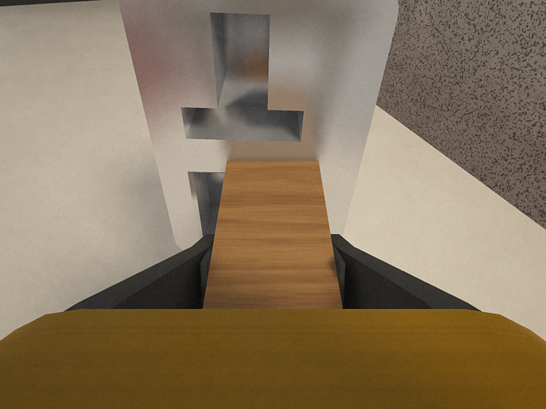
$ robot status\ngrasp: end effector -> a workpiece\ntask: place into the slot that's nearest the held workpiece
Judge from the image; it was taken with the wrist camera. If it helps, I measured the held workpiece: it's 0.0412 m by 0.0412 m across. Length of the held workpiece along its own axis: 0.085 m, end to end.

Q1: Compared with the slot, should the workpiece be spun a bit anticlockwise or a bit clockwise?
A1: clockwise
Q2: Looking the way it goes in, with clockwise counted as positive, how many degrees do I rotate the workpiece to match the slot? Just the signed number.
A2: +2
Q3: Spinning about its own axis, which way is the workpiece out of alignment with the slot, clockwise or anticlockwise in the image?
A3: It's out anticlockwise.
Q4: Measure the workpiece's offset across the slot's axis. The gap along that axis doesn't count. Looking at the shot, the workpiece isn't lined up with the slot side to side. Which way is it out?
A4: Right
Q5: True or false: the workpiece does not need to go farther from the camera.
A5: False
